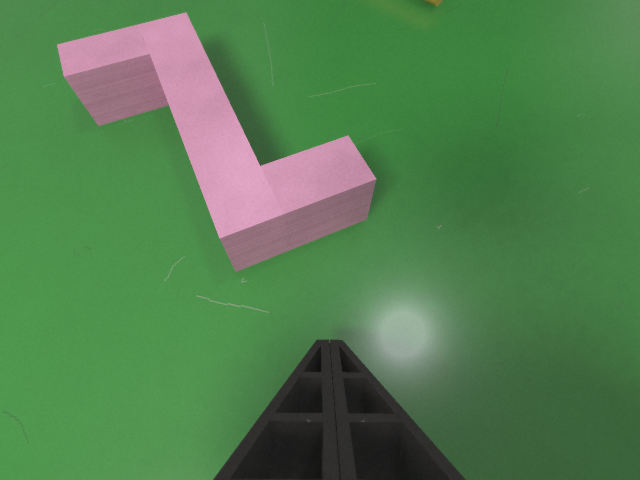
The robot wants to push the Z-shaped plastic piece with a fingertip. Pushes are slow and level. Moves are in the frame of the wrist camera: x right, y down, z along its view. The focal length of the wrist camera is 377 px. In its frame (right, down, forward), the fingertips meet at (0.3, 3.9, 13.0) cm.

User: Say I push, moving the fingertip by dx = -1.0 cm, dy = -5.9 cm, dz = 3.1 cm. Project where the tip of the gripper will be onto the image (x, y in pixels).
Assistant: (303, 193)

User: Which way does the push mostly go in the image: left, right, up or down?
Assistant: up

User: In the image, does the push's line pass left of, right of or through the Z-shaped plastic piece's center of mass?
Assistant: Right of it

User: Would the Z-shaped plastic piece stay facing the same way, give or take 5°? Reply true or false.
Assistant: false
